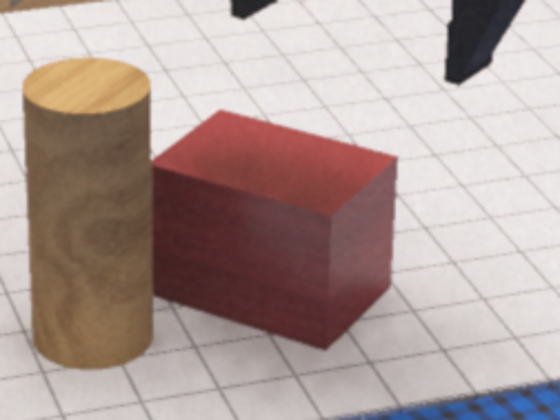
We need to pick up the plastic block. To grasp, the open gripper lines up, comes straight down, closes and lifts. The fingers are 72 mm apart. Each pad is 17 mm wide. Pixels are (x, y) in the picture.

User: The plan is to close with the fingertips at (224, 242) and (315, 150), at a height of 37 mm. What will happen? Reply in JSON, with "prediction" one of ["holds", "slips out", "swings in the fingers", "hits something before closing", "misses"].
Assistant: {"prediction": "holds"}
